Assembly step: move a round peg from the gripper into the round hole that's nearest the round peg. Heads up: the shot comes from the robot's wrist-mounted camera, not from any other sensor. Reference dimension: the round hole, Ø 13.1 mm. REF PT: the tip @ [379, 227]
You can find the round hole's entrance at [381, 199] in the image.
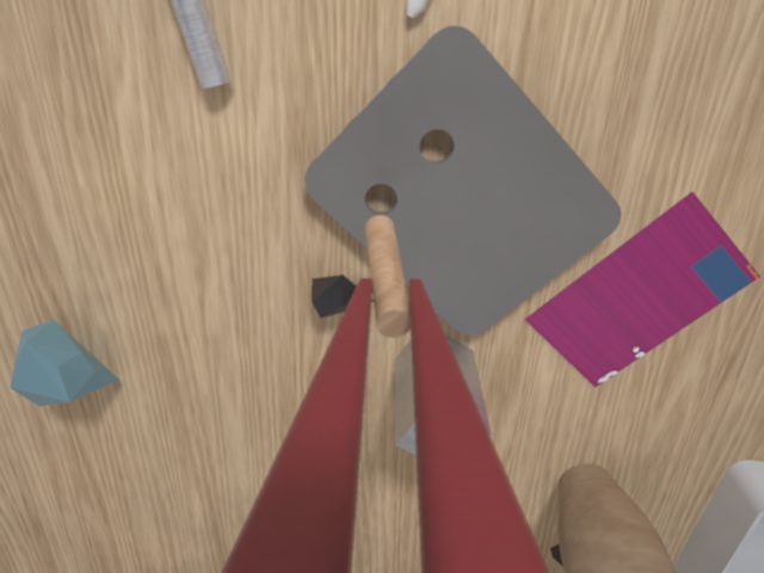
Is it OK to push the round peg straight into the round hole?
No. Tilt the round peg's rear end 7° left and 9° towards the camera, pivoting on its tip. Then guide it straight in.
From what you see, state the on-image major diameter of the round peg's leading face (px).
29 px
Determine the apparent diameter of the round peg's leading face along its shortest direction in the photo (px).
24 px
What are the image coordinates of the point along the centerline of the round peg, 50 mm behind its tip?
[394, 323]
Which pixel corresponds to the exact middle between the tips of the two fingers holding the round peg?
[390, 283]
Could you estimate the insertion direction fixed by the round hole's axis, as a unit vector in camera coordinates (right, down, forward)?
[0.03, -0.46, 0.89]
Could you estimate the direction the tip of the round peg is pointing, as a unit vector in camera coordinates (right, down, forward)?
[-0.08, -0.60, 0.80]
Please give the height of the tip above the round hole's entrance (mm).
30.0 mm
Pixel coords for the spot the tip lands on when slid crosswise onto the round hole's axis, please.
[379, 228]
